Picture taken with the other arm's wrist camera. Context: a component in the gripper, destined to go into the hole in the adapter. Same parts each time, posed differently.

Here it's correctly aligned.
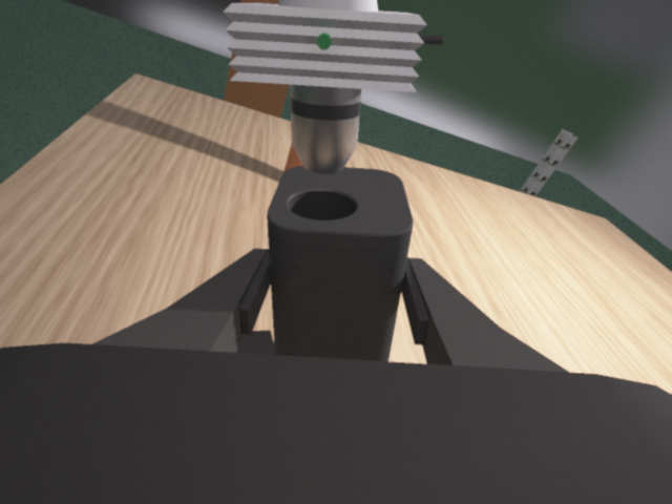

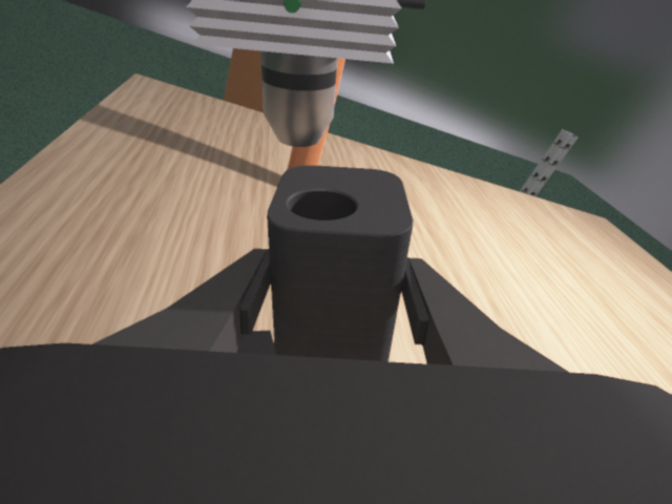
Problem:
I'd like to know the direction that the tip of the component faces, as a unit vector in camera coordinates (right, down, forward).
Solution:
[-0.08, 0.77, 0.63]
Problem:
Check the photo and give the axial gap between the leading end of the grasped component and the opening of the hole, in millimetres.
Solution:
15.8 mm

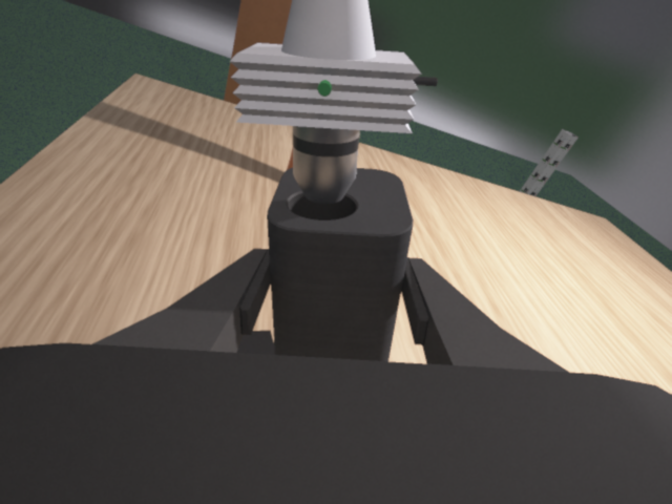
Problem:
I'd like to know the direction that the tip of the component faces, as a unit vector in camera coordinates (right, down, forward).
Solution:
[-0.05, 0.83, 0.56]
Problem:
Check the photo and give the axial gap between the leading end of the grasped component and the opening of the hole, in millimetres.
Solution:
2.0 mm

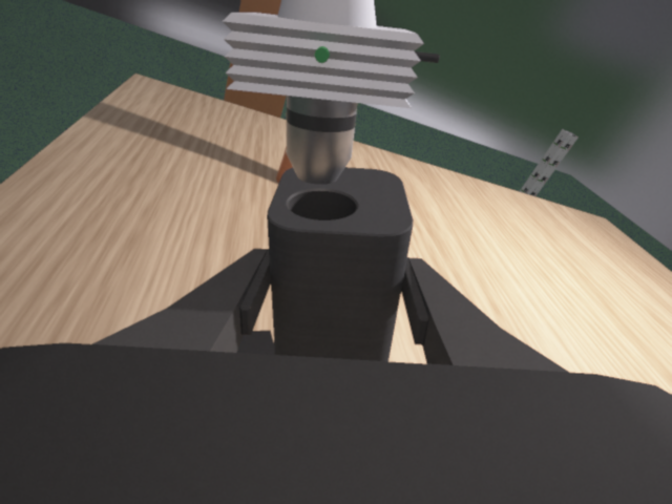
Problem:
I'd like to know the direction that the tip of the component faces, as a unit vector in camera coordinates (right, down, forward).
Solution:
[-0.09, 0.84, 0.53]
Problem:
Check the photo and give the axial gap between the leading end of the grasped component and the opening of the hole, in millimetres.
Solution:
7.3 mm

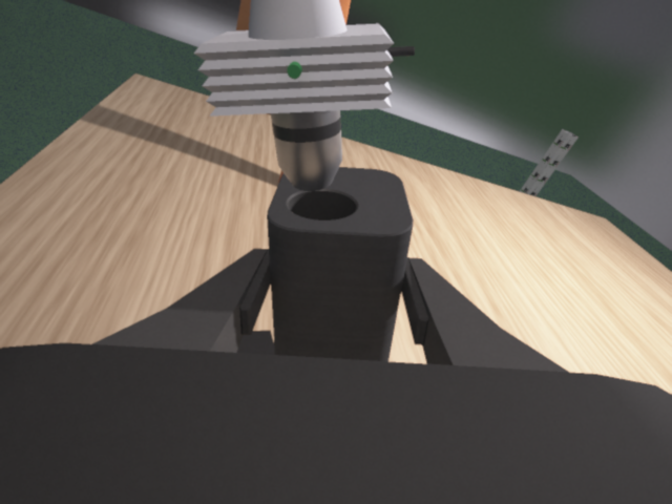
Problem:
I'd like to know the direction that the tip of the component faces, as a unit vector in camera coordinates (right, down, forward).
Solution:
[0.05, 0.81, 0.59]
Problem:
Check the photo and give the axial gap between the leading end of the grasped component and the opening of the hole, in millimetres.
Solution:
5.4 mm
